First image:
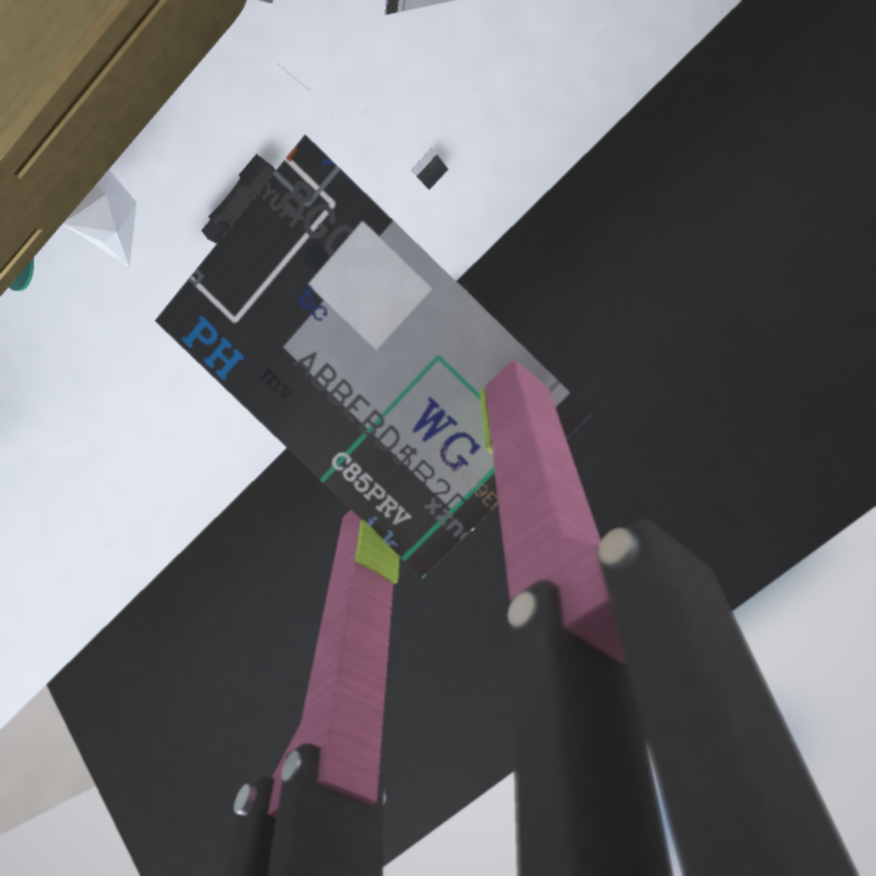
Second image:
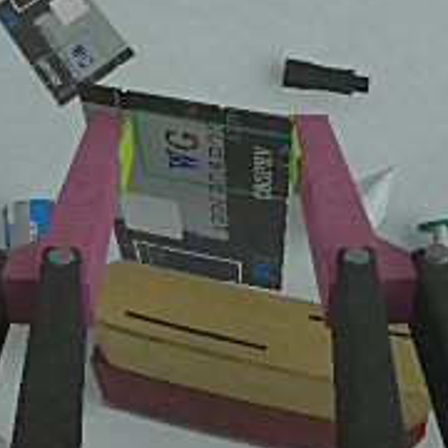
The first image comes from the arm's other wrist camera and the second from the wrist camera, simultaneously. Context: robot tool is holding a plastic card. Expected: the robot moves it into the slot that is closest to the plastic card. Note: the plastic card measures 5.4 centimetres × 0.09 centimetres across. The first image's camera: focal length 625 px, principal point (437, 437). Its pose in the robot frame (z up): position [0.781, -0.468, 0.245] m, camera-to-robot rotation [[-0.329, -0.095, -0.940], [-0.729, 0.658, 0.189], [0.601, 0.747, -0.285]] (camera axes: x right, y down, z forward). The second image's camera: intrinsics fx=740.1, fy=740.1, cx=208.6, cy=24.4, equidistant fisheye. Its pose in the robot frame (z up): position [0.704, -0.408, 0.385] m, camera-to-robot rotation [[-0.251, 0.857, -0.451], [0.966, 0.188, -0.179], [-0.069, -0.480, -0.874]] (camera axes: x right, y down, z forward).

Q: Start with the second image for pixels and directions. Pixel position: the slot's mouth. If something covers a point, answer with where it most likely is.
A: (195, 331)

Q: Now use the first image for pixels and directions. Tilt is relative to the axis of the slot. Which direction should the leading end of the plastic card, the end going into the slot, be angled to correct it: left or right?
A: right

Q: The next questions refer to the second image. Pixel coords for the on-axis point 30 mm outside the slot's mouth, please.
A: (195, 296)

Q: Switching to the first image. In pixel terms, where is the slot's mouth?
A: (92, 83)

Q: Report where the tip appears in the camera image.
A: (227, 230)

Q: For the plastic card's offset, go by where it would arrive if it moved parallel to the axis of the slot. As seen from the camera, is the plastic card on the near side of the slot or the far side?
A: far

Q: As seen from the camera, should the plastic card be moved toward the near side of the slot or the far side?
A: near

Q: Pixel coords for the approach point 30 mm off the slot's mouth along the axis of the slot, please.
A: (188, 187)

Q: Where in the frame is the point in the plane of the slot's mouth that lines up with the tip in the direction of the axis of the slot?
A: (99, 91)

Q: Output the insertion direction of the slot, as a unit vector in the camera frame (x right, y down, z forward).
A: [-0.67, -0.74, -0.03]

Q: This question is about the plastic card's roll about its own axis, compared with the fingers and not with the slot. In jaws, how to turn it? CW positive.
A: -15°

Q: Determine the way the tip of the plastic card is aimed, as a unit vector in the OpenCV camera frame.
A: [-0.72, -0.70, -0.02]

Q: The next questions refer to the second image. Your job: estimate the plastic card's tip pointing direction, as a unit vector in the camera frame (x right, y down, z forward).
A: [0.04, 0.74, 0.67]

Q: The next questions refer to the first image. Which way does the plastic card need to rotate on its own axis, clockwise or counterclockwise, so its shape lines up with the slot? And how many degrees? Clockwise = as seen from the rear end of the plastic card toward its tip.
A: 0 deg

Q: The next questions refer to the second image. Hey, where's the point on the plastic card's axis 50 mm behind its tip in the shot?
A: (190, 187)

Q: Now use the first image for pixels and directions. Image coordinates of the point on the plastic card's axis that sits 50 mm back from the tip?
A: (389, 387)

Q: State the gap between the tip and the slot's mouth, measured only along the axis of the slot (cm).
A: 4.1 cm

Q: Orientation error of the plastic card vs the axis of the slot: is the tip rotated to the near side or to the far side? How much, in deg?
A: Far side, 1 deg

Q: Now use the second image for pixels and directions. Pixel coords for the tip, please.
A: (200, 274)

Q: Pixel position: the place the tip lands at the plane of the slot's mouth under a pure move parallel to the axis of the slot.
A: (199, 324)

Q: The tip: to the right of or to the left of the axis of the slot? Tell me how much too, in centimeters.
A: Right, 0.2 cm

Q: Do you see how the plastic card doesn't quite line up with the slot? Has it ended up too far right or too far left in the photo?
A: It's ended up too far right.

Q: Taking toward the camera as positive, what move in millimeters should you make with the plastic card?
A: 3 mm

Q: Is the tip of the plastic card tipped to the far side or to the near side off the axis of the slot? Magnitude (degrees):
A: Near side, 1 deg

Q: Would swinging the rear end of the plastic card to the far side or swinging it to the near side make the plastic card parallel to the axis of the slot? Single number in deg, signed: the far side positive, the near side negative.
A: -1
